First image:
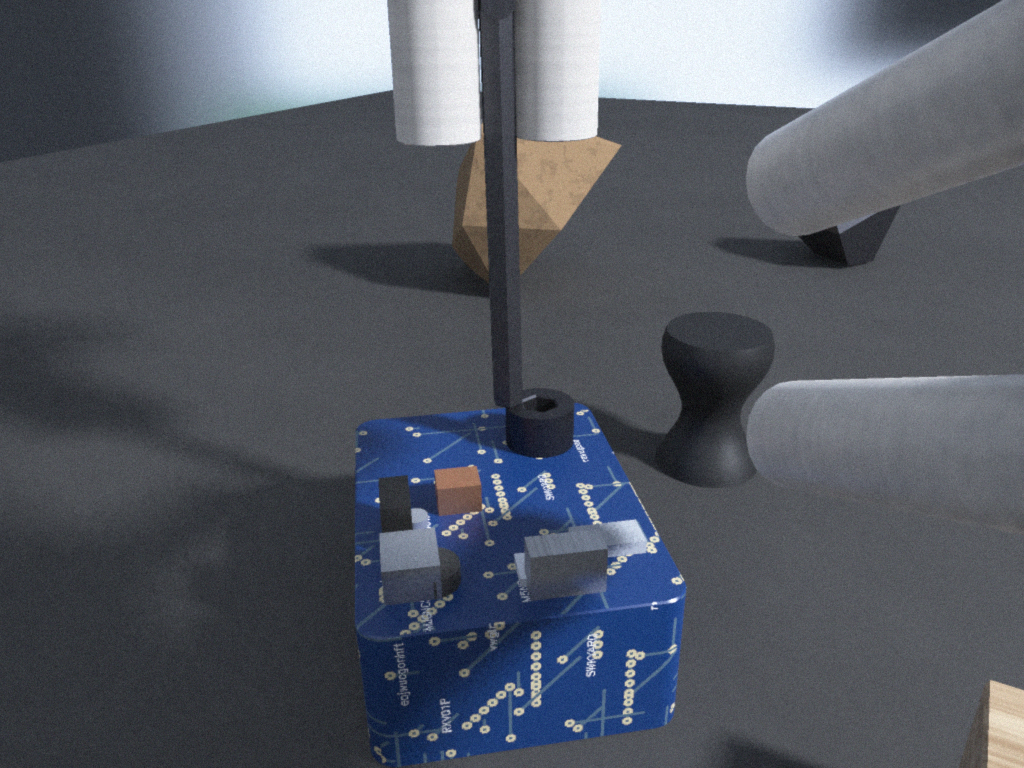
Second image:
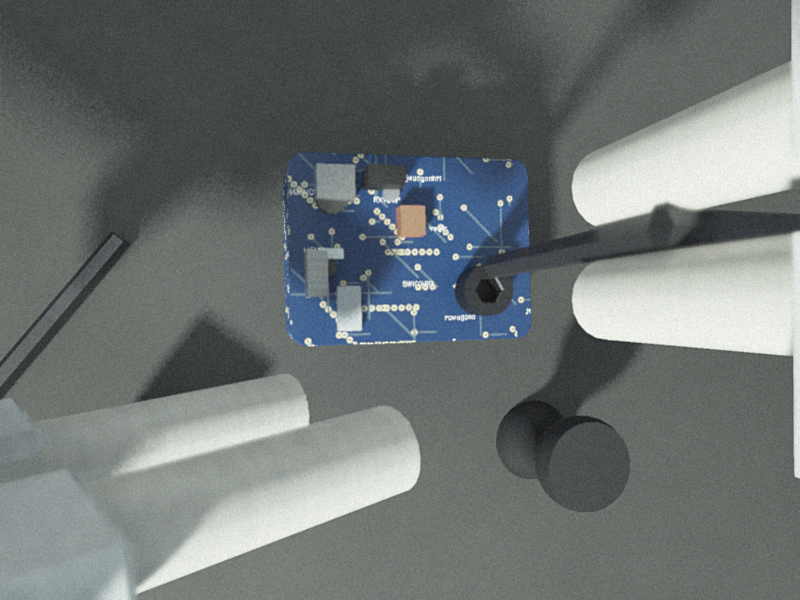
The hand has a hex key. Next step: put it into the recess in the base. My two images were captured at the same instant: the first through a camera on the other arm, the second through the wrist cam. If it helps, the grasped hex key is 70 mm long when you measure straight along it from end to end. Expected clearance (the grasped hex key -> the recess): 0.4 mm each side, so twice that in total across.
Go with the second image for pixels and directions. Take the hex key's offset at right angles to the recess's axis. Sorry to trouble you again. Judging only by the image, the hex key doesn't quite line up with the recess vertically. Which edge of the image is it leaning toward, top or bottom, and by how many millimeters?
Top, 5.5 mm
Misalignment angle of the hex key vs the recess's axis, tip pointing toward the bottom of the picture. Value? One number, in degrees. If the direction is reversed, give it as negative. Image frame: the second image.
1
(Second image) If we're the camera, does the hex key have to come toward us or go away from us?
toward us
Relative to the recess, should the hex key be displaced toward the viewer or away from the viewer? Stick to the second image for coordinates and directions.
Toward the viewer
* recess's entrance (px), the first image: (539, 403)
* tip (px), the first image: (508, 402)
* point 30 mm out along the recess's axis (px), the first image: (540, 243)
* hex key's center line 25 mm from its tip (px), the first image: (504, 271)
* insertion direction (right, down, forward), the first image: [0.01, 0.90, 0.43]
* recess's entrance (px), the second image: (489, 290)
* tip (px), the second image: (494, 266)
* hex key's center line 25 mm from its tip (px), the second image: (540, 257)
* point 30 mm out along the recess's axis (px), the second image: (546, 285)
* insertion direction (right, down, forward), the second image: [-0.23, 0.01, 0.97]
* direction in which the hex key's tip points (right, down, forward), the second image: [-0.23, 0.03, 0.97]
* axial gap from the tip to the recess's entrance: 0.2 mm
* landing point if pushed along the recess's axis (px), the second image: (493, 266)
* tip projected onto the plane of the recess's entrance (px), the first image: (508, 402)
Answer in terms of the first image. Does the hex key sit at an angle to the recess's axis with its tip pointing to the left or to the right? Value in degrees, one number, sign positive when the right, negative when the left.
1
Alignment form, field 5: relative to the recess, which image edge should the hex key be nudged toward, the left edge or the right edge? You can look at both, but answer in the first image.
Right edge
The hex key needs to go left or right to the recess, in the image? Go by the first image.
Right
